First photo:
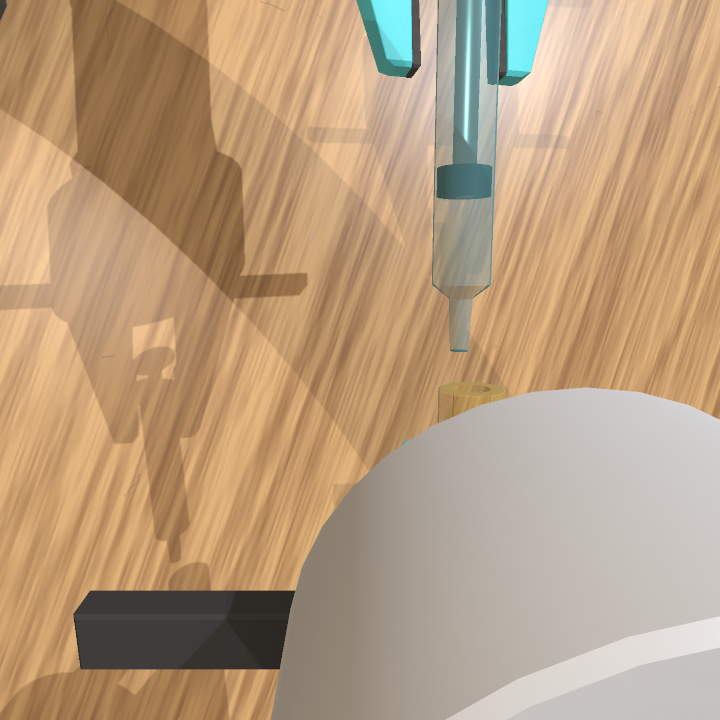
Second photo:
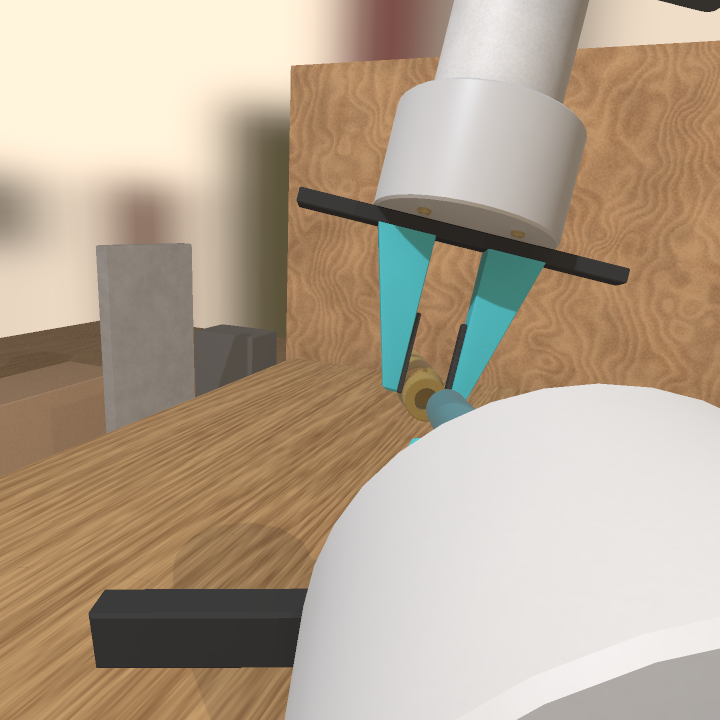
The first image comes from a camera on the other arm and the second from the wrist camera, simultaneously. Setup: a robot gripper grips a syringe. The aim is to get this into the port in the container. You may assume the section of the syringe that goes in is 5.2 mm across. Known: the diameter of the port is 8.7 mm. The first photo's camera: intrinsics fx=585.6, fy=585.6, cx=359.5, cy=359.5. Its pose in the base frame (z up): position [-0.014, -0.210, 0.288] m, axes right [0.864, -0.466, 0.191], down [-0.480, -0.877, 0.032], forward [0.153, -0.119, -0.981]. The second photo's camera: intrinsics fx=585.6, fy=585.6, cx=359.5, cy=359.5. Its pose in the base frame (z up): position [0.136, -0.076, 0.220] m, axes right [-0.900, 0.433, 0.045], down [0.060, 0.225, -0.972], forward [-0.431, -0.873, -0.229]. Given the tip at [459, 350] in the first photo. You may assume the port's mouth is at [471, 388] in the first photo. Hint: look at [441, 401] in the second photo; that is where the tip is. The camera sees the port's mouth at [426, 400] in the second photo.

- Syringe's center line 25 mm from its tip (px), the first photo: [462, 238]
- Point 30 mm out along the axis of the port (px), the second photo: [436, 416]
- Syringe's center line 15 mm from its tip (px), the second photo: [446, 409]
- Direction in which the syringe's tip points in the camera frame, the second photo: [0.02, -0.10, 0.99]
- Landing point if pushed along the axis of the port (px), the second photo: [437, 397]
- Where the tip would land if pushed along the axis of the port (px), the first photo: [458, 390]
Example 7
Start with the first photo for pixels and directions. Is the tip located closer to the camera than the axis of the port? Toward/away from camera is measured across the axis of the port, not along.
Yes
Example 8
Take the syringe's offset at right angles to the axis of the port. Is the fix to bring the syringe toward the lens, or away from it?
Away from the lens, 2.6 mm.
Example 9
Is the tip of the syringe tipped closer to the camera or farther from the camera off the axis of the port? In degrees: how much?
0 degrees
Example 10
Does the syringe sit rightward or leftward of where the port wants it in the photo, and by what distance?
Leftward, 3.2 mm
